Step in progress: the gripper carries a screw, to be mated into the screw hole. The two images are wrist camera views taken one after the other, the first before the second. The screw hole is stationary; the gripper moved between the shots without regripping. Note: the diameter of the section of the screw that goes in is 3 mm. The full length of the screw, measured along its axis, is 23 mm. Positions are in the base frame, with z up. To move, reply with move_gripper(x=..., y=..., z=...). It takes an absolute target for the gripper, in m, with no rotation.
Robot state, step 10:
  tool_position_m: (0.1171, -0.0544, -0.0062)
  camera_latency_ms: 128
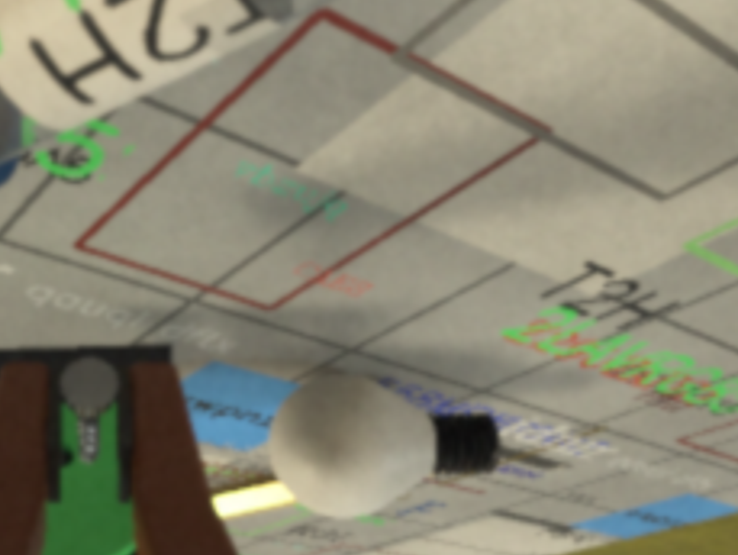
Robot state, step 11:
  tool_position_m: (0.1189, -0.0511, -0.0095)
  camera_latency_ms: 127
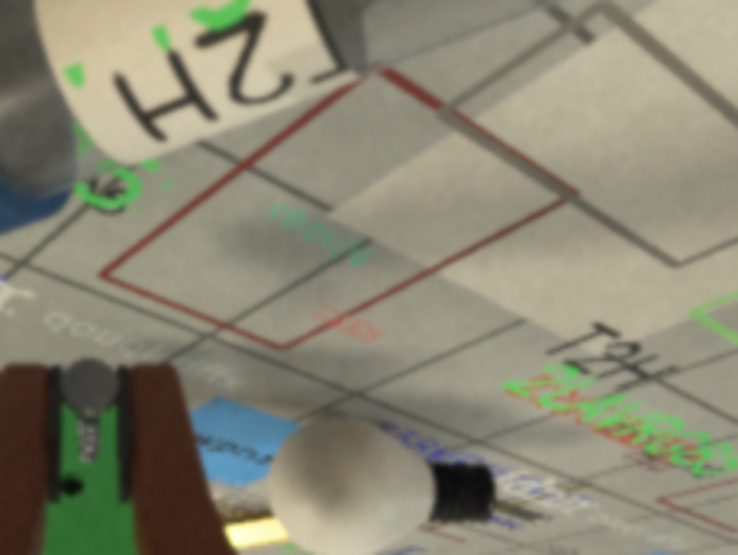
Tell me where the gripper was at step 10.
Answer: (0.1171, -0.0544, -0.0062)
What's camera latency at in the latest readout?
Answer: 127 ms
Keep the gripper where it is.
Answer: move_gripper(x=0.1189, y=-0.0511, z=-0.0095)
